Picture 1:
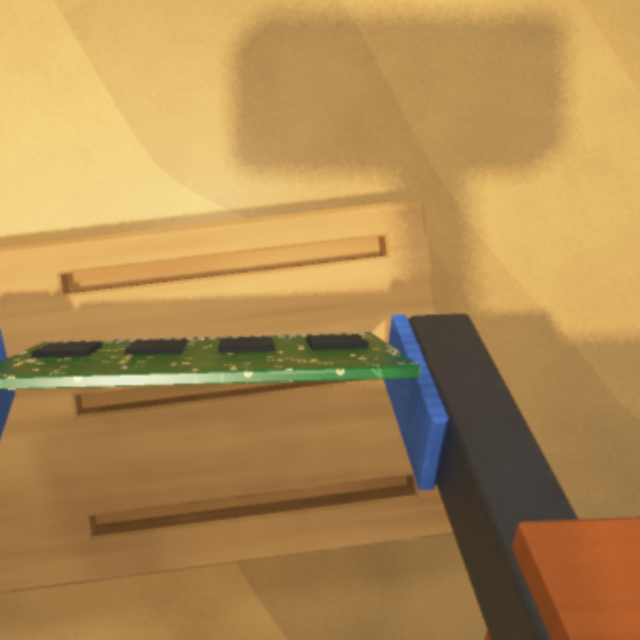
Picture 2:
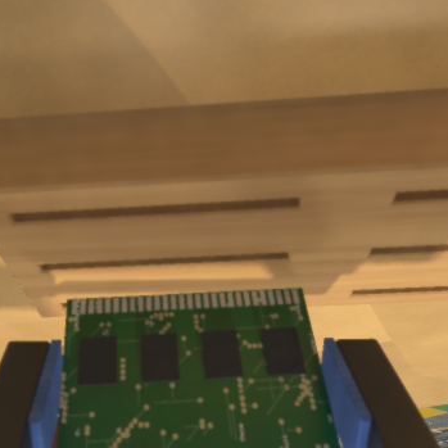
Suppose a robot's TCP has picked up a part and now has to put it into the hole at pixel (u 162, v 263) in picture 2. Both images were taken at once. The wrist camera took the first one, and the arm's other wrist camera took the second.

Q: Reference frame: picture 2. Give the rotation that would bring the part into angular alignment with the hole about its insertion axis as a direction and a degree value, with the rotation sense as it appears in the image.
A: anticlockwise 5 deg
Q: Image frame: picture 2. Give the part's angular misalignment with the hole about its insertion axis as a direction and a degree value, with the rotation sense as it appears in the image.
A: clockwise 5 deg
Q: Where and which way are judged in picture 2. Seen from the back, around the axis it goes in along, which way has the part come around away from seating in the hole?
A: Clockwise
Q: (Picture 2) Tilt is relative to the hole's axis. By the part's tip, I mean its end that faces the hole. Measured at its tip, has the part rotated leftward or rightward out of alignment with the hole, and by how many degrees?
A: Leftward, 2°
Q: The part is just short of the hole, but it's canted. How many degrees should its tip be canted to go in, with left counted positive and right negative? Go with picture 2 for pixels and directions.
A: -2°
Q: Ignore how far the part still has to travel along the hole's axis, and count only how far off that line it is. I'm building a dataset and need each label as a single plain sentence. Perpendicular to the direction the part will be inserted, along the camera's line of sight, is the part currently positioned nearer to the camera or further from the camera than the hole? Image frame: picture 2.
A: It is positioned further from the camera.
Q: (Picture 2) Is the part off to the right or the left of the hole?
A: It's off to the right.
